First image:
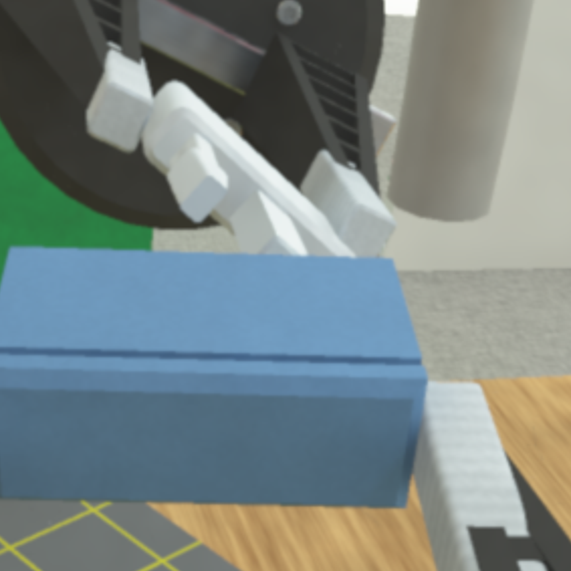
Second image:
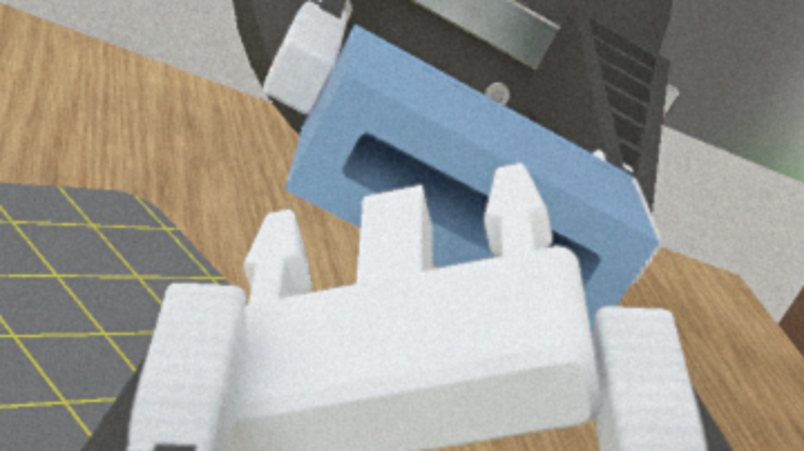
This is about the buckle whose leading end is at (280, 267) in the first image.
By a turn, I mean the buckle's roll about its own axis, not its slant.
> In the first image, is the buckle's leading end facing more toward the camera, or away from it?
toward
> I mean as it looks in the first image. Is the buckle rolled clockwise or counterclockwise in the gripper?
clockwise
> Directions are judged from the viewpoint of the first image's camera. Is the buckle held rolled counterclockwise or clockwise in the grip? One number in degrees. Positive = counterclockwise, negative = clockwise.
-16
